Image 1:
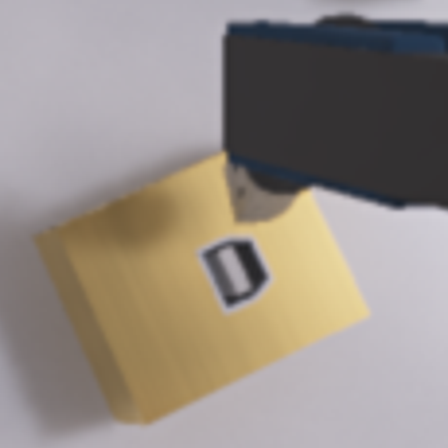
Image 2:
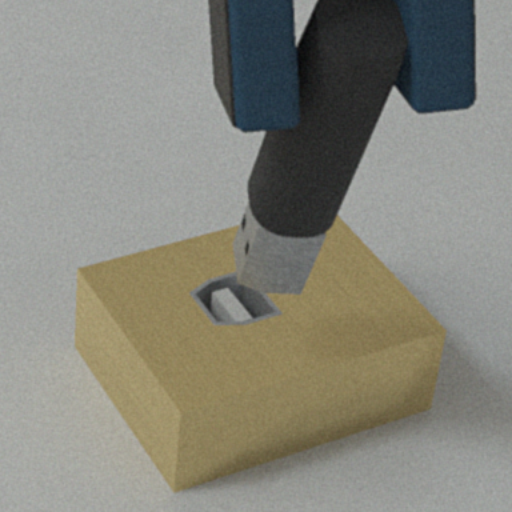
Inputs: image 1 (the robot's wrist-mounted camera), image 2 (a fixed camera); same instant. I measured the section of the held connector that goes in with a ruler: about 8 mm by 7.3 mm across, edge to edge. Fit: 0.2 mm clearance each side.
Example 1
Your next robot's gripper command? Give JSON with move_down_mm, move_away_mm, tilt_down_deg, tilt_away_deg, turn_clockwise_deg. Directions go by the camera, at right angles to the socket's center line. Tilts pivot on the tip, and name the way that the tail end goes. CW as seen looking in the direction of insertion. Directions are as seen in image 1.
{"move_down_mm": 9.2, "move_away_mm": 0.0, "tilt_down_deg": 17, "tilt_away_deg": 3, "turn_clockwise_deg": -21}
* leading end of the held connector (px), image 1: (255, 194)
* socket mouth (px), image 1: (237, 269)
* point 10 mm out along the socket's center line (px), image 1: (266, 265)
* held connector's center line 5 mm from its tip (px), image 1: (264, 180)
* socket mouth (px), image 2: (232, 300)
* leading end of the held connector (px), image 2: (265, 265)
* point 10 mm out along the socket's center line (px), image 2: (239, 236)
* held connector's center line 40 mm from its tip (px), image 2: (358, 31)
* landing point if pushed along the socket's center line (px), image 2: (255, 348)
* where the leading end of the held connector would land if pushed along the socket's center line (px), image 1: (219, 205)
